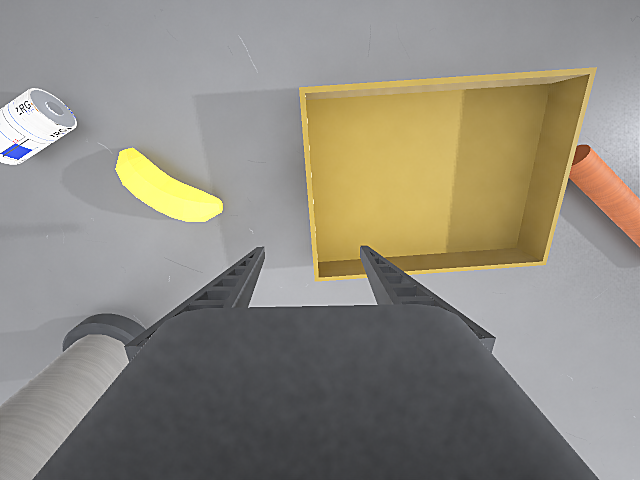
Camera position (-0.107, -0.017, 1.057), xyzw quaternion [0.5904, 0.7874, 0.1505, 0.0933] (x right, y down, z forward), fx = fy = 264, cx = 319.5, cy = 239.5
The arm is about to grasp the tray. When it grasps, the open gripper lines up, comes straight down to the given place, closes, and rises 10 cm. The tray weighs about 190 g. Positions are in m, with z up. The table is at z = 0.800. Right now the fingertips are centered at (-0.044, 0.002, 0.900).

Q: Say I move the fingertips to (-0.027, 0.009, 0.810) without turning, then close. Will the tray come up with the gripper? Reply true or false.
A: true

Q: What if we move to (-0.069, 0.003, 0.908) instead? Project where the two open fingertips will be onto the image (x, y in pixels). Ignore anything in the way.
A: (273, 220) and (377, 219)

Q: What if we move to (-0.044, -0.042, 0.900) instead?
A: (193, 234) and (292, 232)

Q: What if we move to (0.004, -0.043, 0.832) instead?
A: (217, 256) and (283, 255)

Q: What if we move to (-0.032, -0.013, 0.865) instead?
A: (249, 243) and (328, 242)
